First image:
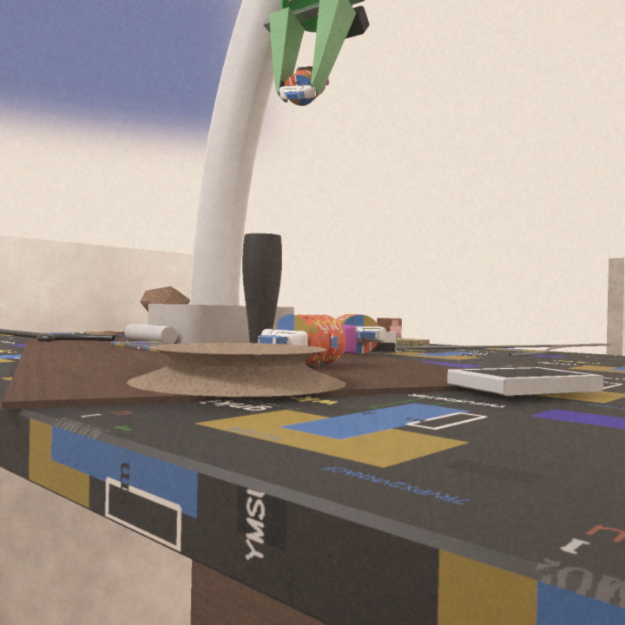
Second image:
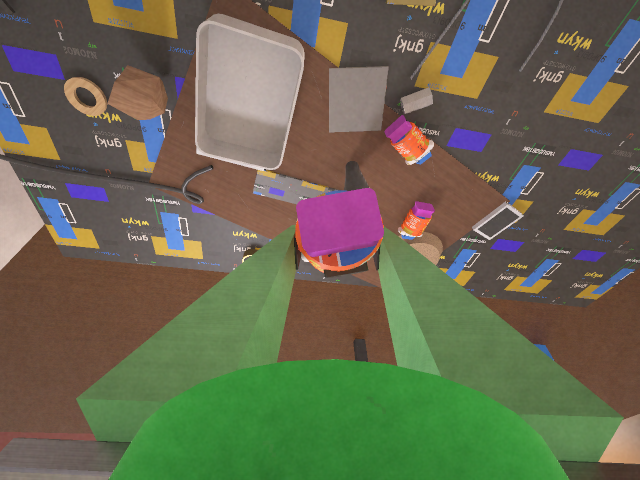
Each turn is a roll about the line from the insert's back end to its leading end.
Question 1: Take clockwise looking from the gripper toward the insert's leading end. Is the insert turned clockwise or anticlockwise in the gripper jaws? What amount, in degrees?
11° anticlockwise

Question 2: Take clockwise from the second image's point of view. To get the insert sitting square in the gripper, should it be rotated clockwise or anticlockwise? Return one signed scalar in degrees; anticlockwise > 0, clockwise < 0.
-11

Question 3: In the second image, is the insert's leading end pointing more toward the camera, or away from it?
Away

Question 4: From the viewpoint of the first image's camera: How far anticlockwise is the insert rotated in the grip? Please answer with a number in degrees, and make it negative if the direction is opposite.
-11
